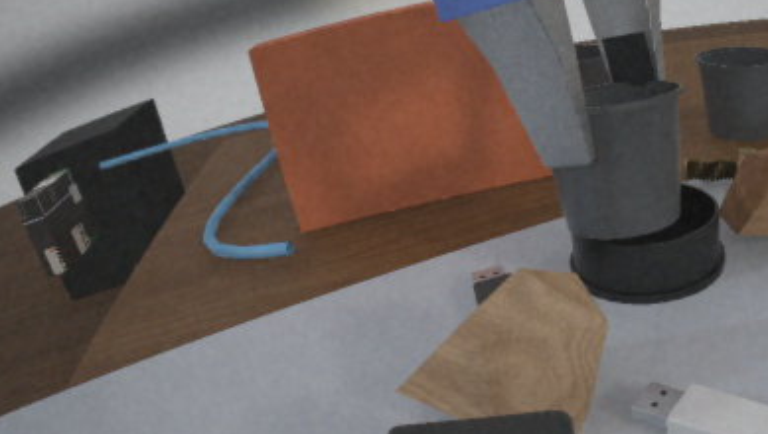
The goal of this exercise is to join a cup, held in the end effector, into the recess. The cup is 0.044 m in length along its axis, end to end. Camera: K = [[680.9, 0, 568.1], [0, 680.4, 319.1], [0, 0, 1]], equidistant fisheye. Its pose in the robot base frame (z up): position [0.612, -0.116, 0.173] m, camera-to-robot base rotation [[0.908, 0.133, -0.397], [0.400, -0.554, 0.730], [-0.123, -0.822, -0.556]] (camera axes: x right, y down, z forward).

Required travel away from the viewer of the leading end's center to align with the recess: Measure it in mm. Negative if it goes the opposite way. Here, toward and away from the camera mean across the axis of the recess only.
13

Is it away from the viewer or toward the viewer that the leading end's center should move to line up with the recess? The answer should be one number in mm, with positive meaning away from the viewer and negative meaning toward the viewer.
13

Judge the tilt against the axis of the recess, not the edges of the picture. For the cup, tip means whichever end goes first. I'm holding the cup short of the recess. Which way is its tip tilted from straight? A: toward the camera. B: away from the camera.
A

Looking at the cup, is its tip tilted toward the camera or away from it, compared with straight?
toward

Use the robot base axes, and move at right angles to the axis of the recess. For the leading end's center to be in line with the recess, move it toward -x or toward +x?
+x

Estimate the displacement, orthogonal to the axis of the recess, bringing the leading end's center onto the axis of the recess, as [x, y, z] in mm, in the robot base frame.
[2.4, 14.4, 0.0]

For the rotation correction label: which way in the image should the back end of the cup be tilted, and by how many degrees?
Right, 2°

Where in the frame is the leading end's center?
(623, 218)

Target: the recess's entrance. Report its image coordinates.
(643, 209)

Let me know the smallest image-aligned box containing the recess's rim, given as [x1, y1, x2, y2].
[572, 181, 715, 243]

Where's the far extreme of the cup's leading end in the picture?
(623, 201)

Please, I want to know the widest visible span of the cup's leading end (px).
114

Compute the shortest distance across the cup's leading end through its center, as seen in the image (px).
37

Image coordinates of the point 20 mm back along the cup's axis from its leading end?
(616, 163)

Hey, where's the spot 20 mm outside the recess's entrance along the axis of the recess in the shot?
(639, 159)

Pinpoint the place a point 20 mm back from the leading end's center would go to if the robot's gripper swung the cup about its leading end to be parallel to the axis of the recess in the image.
(618, 165)

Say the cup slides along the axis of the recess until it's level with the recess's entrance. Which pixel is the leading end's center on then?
(624, 226)
